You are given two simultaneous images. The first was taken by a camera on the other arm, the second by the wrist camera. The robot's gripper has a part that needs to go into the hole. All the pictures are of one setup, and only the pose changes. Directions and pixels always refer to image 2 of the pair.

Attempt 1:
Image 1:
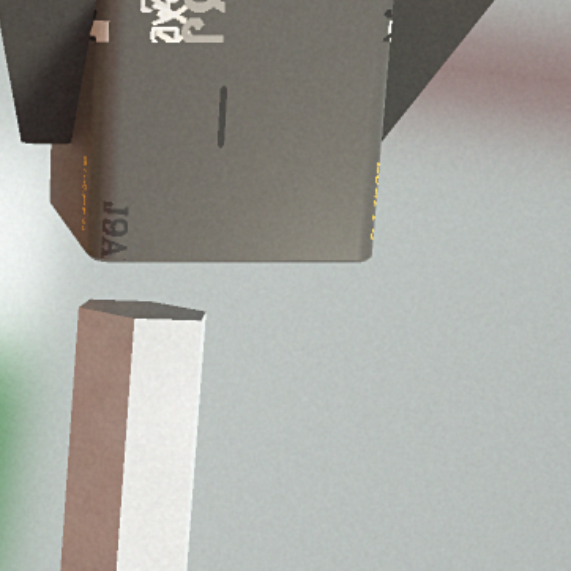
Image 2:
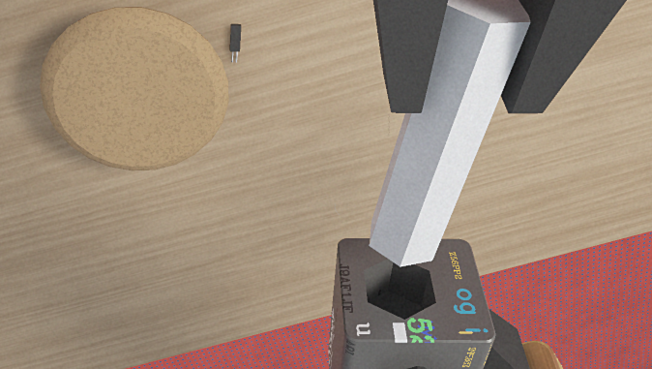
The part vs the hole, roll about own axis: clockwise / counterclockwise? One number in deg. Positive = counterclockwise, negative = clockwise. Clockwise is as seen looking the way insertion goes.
-10

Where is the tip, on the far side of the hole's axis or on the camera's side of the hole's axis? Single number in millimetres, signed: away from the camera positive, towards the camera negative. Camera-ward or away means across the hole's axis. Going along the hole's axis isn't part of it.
4.8

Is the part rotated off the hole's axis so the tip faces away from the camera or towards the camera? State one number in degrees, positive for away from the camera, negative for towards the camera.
-6

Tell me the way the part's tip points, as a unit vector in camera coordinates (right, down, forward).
[-0.14, 0.79, 0.59]

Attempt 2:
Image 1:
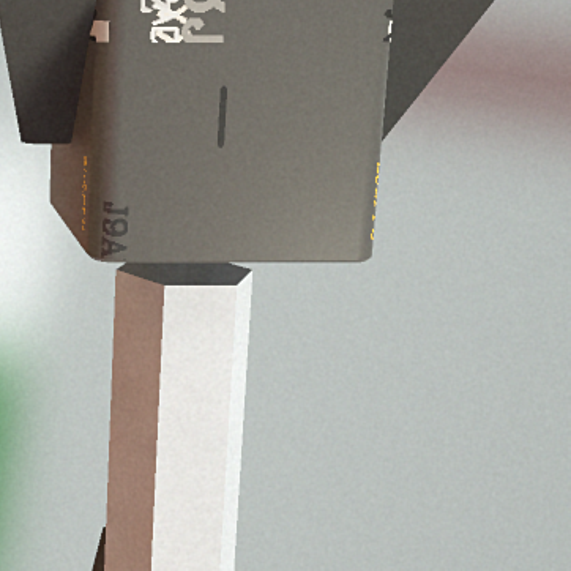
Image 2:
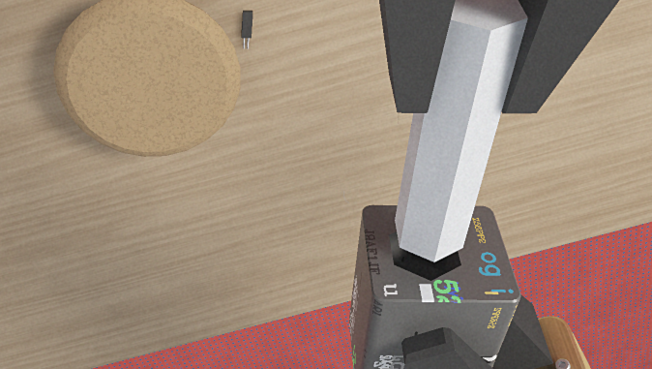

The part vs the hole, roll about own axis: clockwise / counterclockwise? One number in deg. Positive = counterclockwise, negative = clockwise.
0

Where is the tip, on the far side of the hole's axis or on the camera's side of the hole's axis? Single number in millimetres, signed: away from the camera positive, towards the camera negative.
0.0

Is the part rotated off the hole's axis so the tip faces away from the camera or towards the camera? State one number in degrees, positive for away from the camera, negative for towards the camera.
0

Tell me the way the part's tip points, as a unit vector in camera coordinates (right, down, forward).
[0.00, 0.76, 0.65]

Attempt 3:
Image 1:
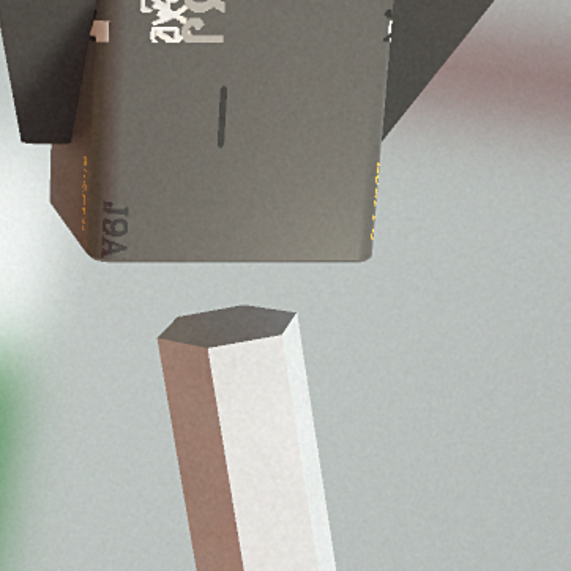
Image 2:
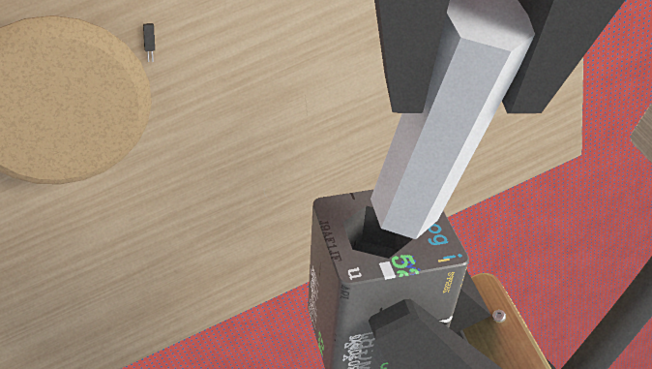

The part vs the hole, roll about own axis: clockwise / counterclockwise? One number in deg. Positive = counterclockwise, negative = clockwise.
1

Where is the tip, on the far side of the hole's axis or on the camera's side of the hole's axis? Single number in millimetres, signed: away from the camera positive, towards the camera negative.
-2.1

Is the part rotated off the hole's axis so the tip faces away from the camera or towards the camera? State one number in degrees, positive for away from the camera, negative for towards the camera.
8

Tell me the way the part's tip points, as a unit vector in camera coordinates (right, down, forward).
[-0.09, 0.63, 0.77]

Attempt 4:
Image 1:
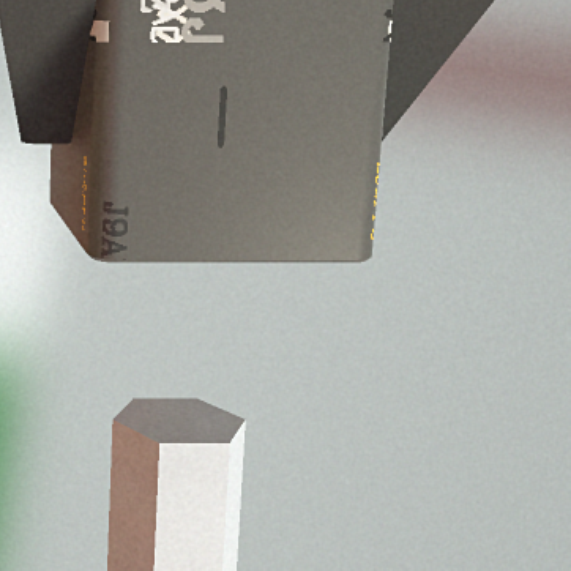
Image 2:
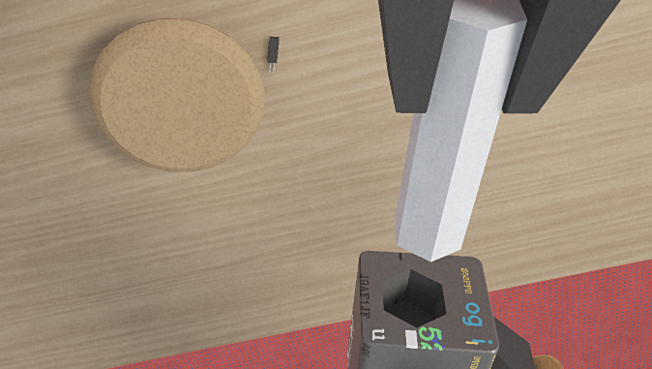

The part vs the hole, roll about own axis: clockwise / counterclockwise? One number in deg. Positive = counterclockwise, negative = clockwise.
0

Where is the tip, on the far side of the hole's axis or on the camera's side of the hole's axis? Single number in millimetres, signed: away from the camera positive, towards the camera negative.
-0.5

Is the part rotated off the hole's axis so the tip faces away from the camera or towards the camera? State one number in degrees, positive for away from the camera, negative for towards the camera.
0

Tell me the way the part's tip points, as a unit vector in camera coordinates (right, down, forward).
[0.00, 0.76, 0.65]
